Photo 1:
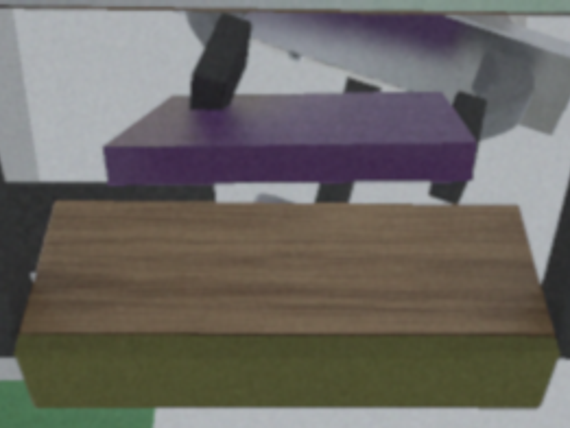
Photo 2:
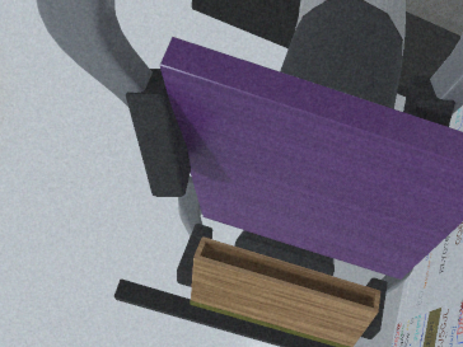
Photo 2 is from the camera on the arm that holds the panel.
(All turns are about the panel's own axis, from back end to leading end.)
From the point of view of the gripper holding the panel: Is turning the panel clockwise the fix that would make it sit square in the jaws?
no

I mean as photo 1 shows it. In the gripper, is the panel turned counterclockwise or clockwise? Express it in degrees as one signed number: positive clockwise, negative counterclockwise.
-17

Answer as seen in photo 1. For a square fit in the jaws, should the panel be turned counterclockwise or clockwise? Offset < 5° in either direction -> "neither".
clockwise

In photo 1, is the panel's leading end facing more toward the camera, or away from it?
toward
